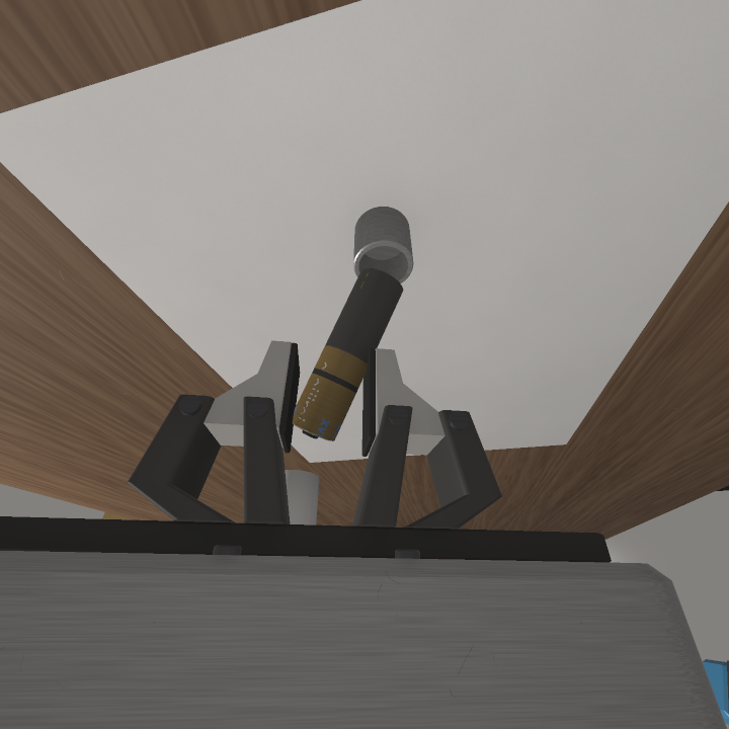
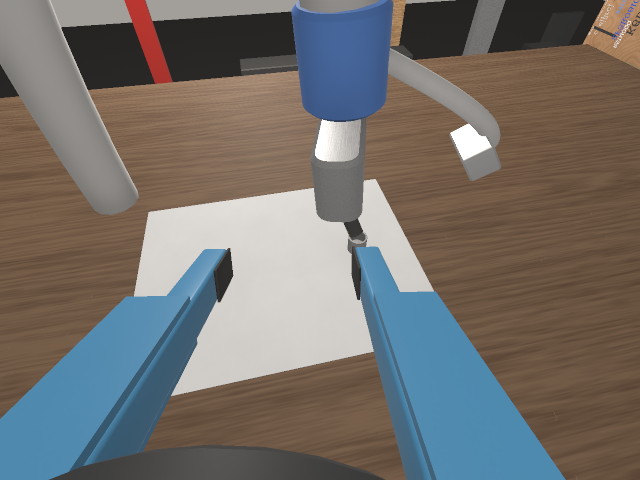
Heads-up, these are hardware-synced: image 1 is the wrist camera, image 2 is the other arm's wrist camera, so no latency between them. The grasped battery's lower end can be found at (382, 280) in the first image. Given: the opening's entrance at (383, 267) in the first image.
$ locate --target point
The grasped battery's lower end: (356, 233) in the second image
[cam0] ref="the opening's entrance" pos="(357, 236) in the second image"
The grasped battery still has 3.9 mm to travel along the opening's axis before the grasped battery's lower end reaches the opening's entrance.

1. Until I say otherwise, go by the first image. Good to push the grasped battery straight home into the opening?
Not yet. Swing the grasped battery's tail end 25.9° right and 24.2° towards the camera, pivoting on its tip. Shift the grasped battery 1.9 mm towards the camera. Then push it straight in.
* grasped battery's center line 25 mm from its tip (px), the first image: (348, 353)
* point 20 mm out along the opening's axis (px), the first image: (385, 315)
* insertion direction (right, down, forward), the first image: [0.01, -0.82, 0.57]
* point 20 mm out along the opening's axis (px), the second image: (359, 222)
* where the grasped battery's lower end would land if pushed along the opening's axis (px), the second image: (355, 236)
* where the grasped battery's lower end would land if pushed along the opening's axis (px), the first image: (382, 271)
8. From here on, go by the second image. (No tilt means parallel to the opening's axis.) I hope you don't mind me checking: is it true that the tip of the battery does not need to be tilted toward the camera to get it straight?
Yes
